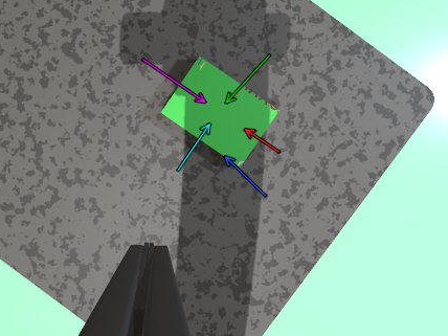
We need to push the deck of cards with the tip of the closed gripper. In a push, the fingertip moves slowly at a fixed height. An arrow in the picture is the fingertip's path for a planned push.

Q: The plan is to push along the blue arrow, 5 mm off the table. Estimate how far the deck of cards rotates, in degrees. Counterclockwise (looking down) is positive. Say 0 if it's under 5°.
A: -10
